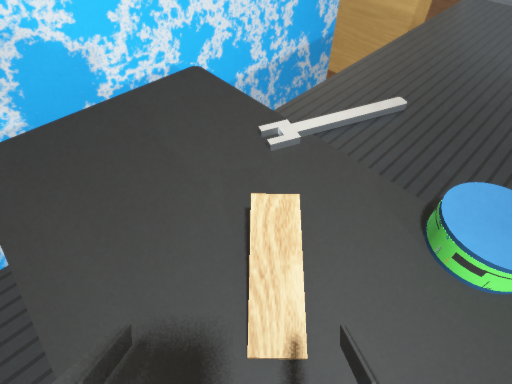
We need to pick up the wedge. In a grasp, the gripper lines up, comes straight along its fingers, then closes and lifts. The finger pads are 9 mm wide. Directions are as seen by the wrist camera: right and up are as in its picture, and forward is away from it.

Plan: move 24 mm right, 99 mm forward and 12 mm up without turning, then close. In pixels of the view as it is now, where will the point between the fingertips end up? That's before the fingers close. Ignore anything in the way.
[277, 256]

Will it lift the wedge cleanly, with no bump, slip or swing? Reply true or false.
false
